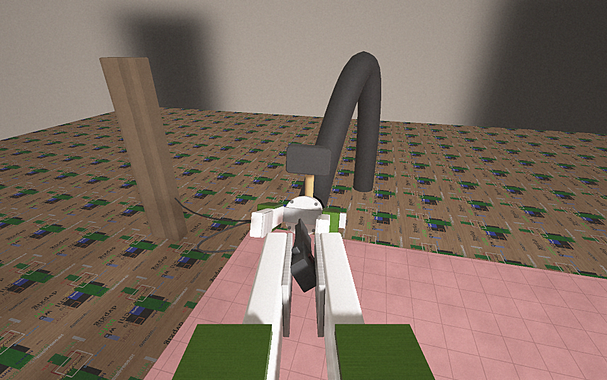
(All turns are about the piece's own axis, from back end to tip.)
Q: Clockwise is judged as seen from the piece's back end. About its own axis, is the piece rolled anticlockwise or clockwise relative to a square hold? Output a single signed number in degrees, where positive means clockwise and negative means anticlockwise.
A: -31
